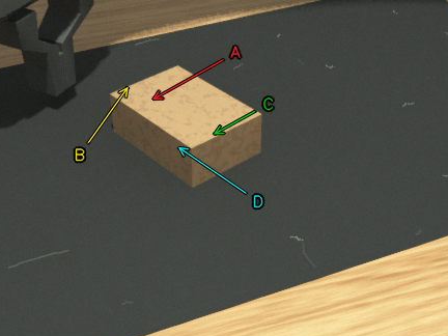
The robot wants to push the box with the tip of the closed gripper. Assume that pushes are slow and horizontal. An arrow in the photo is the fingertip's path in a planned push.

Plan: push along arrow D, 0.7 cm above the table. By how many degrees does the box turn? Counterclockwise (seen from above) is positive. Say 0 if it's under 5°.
-14
